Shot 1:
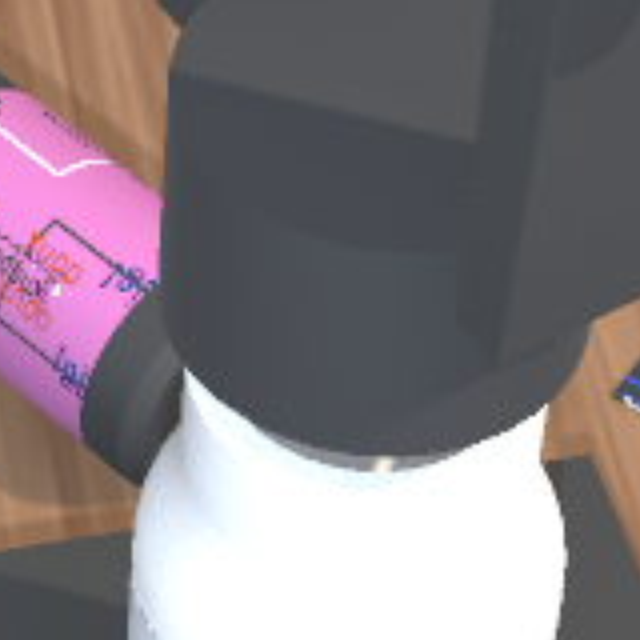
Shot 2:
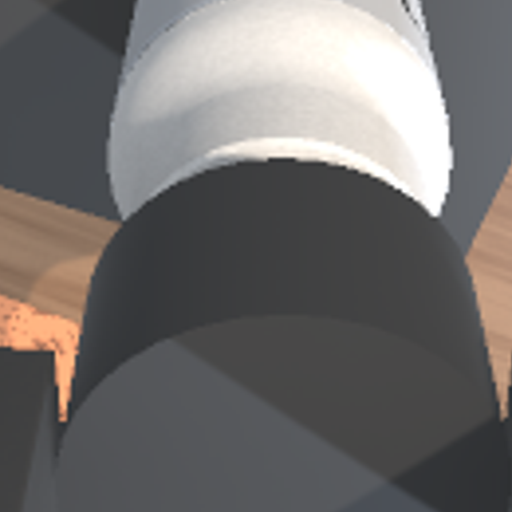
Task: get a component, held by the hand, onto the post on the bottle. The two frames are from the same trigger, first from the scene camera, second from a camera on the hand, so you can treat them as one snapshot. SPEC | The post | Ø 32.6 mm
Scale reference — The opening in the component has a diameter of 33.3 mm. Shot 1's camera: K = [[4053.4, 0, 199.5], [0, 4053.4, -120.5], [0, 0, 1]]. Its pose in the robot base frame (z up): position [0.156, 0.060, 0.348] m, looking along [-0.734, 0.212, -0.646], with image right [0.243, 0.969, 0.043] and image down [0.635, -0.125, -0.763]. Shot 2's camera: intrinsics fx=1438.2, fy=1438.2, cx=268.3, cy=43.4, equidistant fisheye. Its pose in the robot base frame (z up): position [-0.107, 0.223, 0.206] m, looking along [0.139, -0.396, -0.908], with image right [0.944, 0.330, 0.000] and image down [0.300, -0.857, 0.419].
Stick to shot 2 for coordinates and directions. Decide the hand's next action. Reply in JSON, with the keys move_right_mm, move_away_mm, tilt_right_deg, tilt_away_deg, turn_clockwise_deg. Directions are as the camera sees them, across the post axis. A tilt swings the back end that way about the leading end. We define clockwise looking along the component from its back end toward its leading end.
{"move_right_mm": 0.0, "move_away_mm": 0.0, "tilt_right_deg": 0, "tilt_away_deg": 0, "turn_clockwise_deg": 0}
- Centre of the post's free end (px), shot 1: (368, 358)
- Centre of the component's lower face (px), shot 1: (374, 294)
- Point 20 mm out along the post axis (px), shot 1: (384, 198)
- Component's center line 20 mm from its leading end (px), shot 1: (391, 130)
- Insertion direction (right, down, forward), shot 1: [-0.04, 0.76, 0.65]
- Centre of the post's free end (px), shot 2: (281, 280)
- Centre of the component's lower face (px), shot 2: (281, 326)
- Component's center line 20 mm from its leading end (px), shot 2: (283, 462)
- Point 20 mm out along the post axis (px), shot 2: (282, 404)
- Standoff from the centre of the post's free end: 8 mm
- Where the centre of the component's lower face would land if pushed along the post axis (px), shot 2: (280, 280)
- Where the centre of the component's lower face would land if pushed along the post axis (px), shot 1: (368, 358)
